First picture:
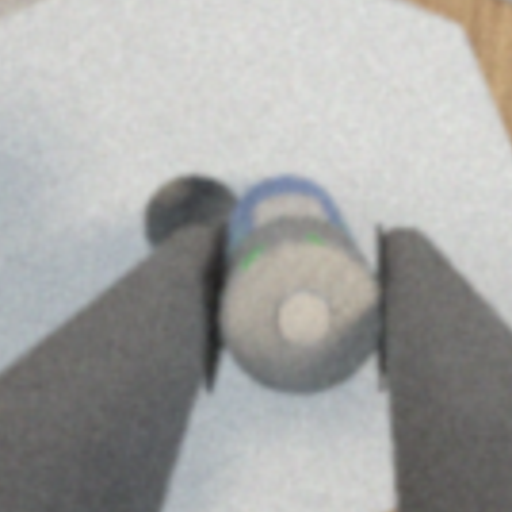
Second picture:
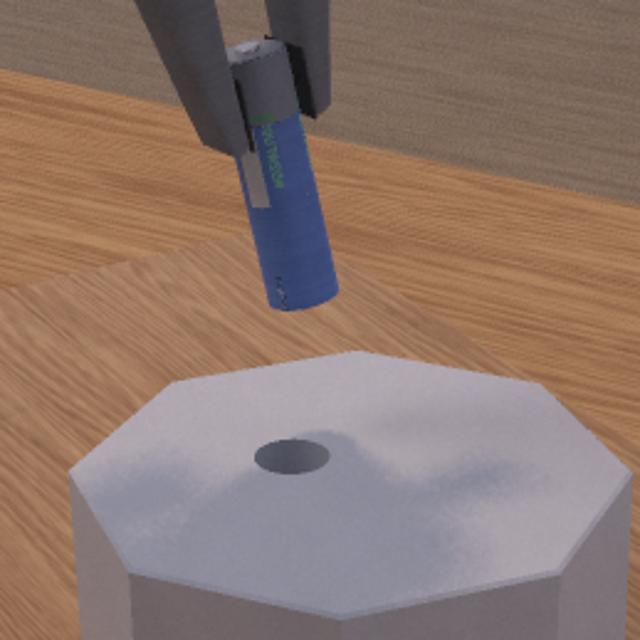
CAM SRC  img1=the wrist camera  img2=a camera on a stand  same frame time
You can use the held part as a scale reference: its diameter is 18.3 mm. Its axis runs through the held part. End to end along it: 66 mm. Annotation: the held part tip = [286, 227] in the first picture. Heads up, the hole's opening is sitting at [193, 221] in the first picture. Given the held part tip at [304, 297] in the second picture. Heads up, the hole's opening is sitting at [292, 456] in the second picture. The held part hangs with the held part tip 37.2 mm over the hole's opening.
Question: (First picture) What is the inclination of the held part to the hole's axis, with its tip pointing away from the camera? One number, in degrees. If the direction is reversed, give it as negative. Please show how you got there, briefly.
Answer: Tip at [286, 227]
50 mm back along its center line: [298, 288]
If it were straight, that would be at [344, 346]
The difference has a component of 67.0 px nearer to the camera
At about 7.24 px/mm, that's 67.0 / 7.24 = 9.3 mm
Its back end leans asin(9.3 / 50) = 11° that way, so its tip points further from the camera
Answer: 11

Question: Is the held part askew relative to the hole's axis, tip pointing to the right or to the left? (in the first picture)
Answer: Right

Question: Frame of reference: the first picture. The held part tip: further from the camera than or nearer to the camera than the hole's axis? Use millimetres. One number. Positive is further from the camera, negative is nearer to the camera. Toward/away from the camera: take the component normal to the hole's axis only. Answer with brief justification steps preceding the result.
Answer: The first picture: tip at [286, 227], hole at [193, 221]
The second picture: tip at [304, 297], hole at [292, 456]
Let g be the gap along the axis, d the offset away from the first picture's camera, and s the offset to the right in the first picture
s ≈ 15.2 mm
In the first picture it looks 4.6 mm out along the axis: 0.31 g + 0.95 d - 0.1 s = 4.6
In the second picture it looks 40.2 mm out along the axis: 0.89 g - 0.26 d + 0.38 s = 40.2
Solving: g = 37.0 mm, d = -5.6 mm
Answer: -5.6
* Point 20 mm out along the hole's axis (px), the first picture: [201, 254]
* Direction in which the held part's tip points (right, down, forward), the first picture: [-0.21, -0.11, 0.97]
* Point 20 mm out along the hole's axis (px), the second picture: [290, 385]
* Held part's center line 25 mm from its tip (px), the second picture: [283, 205]
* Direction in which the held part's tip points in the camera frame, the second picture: [0.20, 0.88, 0.43]
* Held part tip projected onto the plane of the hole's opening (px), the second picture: [307, 428]
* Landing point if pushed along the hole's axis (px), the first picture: [259, 171]

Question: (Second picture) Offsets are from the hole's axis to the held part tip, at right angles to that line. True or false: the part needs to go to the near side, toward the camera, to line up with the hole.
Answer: True

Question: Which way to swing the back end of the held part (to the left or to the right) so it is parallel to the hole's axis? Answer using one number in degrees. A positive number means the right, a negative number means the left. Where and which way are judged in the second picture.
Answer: 11

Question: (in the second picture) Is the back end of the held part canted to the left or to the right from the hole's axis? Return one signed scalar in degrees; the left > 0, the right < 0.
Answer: 11
